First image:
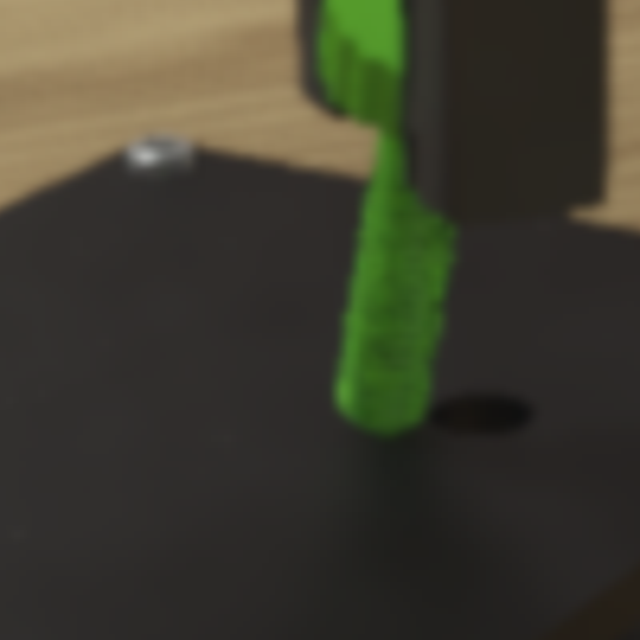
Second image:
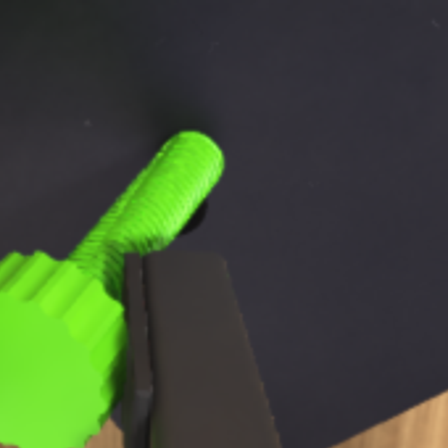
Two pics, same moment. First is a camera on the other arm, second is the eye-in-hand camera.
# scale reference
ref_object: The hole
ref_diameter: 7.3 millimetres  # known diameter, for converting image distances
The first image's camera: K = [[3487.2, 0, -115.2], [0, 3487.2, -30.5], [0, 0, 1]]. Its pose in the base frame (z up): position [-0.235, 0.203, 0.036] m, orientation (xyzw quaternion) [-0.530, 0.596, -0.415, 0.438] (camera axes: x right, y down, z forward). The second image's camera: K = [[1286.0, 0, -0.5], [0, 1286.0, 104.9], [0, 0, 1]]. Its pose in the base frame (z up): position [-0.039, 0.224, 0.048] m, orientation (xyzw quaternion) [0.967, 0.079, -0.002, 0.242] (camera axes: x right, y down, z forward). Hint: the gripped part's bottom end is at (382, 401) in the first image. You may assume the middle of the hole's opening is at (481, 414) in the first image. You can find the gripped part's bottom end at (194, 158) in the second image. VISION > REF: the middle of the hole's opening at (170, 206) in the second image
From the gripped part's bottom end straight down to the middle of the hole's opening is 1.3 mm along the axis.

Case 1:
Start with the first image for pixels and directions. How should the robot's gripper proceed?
Swing the gripped part's rear end 8° to the left and 25° away from the viewer, pivoting on its tip. Move the gripped part 7 mm to the right. Then push it straight in.
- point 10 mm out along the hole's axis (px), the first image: (475, 277)
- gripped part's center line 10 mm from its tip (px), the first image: (397, 300)
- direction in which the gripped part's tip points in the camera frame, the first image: [-0.01, 0.75, 0.66]
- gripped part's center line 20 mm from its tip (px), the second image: (109, 262)
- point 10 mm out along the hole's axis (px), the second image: (179, 264)
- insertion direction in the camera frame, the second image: [0.04, -0.47, 0.88]
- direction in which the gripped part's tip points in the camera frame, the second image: [0.48, -0.41, 0.78]
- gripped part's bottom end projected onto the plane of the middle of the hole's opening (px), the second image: (193, 151)
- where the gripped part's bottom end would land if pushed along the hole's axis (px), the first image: (382, 419)

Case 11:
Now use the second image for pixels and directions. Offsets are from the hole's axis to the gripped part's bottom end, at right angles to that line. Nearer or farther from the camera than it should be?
nearer
